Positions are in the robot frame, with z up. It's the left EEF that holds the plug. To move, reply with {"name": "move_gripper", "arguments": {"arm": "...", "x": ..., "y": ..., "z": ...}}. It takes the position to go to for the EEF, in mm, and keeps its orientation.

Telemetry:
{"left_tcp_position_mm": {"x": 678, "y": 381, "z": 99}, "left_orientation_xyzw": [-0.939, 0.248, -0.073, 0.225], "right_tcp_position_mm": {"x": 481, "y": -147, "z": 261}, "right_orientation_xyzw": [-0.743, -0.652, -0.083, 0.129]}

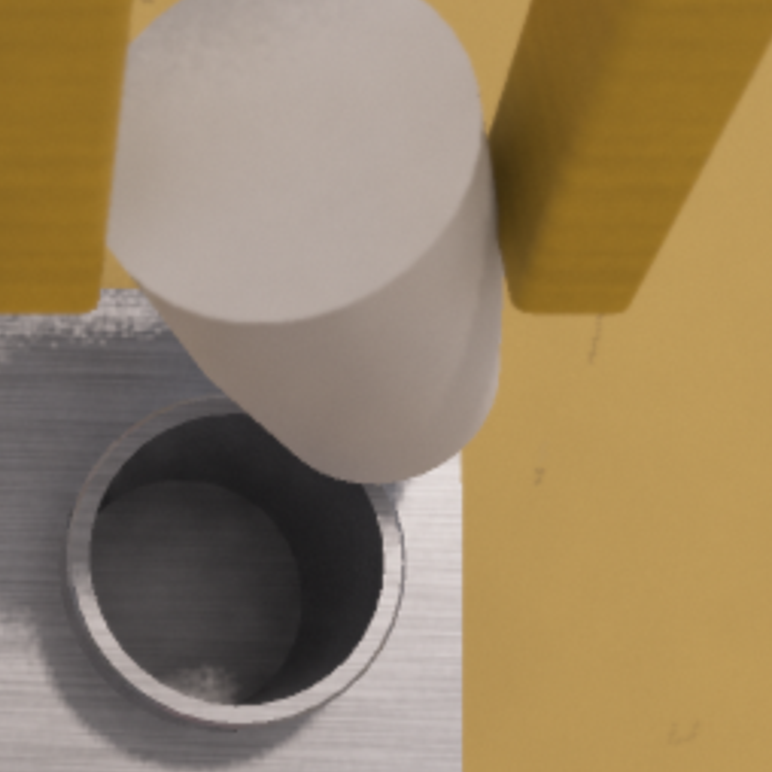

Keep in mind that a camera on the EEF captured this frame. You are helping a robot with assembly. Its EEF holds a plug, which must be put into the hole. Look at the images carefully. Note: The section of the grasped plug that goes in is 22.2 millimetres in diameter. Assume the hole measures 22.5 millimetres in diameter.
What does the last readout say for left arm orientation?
[-0.939, 0.248, -0.073, 0.225]
